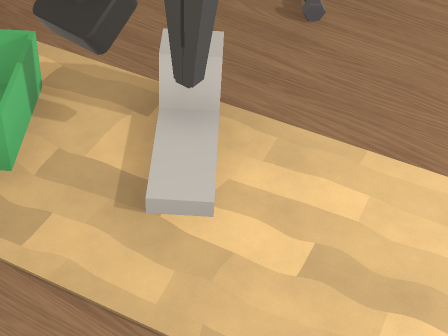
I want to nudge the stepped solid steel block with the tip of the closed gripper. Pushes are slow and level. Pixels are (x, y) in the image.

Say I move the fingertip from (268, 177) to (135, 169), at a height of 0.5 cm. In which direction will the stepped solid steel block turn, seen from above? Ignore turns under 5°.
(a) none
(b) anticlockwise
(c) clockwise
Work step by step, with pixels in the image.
In the image, it goes mostly left.
The center of mass is at (188, 108). Projected to the push's height, it's at (188, 125).
The push's line passes below the center of mass.
Pushing left, below the center of mass, turns it clockwise.
Answer: c
